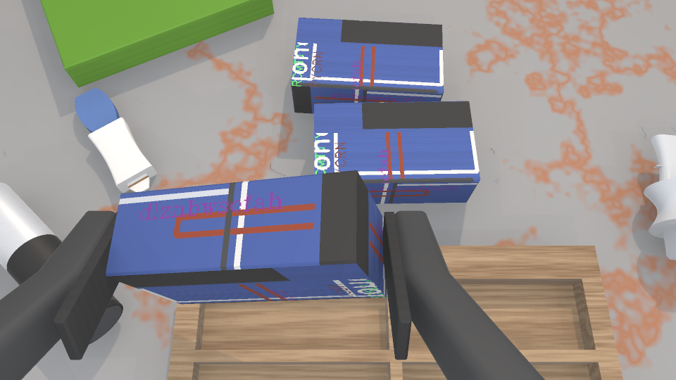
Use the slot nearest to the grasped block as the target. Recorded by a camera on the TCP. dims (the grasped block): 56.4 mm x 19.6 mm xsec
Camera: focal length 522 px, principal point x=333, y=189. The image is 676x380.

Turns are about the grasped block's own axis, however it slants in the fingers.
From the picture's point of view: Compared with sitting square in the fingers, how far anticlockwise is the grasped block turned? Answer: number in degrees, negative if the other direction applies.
-1

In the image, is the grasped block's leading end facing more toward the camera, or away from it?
Away
